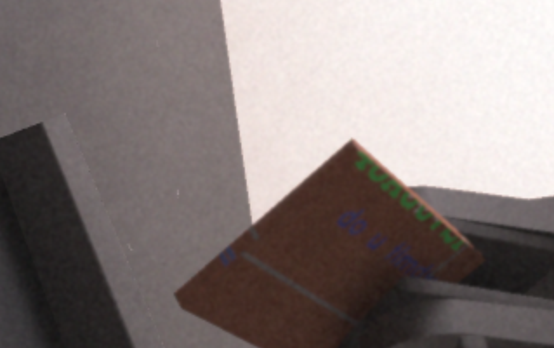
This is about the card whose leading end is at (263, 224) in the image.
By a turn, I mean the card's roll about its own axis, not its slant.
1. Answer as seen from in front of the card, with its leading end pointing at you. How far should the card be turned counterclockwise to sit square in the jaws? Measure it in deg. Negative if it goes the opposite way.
-20
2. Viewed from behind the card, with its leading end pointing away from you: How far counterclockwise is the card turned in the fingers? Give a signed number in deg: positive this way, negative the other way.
-20
